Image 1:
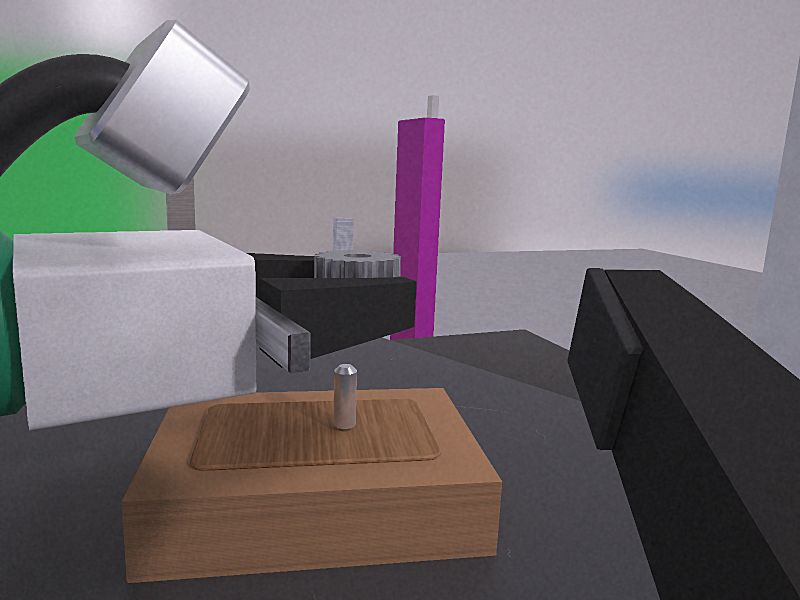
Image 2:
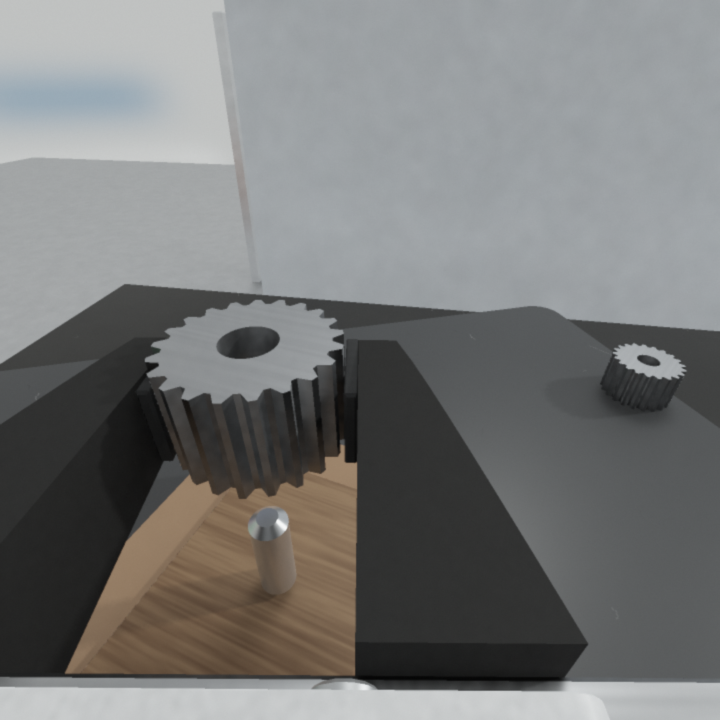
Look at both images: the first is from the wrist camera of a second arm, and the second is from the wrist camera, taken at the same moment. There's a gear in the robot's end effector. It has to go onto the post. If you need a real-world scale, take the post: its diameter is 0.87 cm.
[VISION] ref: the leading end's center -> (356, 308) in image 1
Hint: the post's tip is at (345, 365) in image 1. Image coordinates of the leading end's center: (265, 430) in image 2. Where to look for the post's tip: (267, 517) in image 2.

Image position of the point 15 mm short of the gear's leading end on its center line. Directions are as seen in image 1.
(357, 268)

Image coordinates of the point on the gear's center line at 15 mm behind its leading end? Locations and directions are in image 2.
(253, 365)

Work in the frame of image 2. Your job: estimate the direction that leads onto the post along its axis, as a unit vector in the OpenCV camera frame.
[-0.01, 0.83, 0.56]

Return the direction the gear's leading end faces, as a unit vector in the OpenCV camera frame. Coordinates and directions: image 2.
[0.02, 0.83, 0.56]

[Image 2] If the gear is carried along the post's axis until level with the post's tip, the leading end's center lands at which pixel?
(277, 504)

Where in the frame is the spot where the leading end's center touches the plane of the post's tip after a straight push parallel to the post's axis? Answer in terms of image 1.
(355, 366)

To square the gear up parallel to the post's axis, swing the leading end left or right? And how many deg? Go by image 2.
left, 1.2°

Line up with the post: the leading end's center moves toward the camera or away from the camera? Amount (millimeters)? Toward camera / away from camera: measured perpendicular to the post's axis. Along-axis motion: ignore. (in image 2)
toward, 2.5 mm

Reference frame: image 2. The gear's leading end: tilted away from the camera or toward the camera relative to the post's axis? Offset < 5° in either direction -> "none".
none
